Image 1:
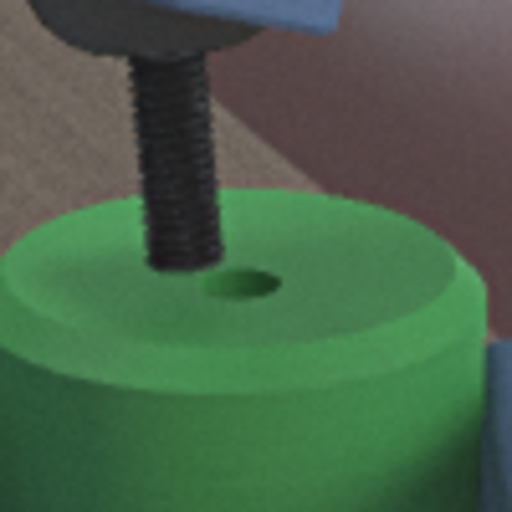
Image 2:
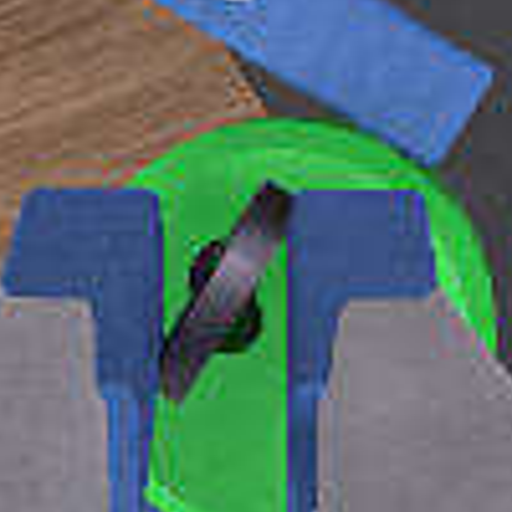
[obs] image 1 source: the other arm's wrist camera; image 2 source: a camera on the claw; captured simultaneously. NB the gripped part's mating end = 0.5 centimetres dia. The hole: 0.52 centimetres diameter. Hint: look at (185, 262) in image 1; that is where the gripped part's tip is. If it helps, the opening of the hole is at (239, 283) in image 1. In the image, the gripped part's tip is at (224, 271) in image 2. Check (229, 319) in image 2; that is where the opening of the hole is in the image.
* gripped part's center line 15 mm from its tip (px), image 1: (162, 15)
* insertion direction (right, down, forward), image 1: [-0.01, 0.90, 0.45]
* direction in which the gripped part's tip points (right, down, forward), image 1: [0.06, 0.92, 0.39]
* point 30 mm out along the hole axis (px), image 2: (182, 375)
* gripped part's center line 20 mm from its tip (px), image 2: (220, 293)
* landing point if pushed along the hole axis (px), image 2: (227, 269)
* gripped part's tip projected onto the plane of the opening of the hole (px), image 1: (186, 296)
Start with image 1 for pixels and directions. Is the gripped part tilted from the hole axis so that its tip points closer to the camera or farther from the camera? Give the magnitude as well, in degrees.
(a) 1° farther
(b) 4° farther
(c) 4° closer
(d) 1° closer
c
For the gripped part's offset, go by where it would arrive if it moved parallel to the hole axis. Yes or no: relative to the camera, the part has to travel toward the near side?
No
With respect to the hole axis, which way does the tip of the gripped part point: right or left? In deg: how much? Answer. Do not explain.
right, 4°
